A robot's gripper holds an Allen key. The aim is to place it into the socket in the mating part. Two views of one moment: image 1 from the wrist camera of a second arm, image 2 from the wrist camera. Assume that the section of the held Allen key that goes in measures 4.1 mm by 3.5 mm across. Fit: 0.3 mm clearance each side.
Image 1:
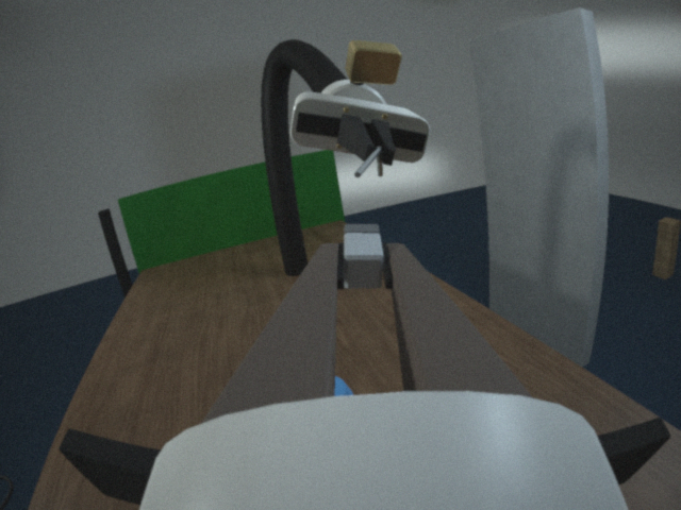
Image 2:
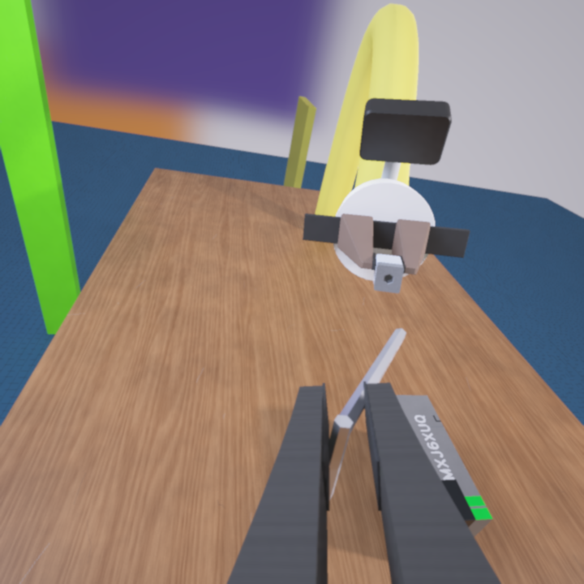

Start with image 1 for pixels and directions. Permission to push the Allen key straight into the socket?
No. Swing the Allen key's rear end 17° left, pivoting on its tip. Turn it 5° counterclockwise, as seen from its rear end. Shift the Allen key 0.6 mm left and 3.3 mm away from the camera. Then slide it straight in.
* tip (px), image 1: (357, 174)
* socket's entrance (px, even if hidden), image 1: (361, 240)
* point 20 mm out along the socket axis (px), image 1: (359, 218)
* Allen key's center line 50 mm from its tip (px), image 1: (377, 151)
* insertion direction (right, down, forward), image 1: [0.00, 0.51, -0.86]
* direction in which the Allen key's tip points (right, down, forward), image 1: [-0.30, 0.50, -0.81]
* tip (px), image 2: (400, 333)
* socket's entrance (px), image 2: (388, 279)
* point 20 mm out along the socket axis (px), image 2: (390, 292)
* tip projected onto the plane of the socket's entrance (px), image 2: (389, 272)
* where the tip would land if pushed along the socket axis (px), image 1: (362, 232)
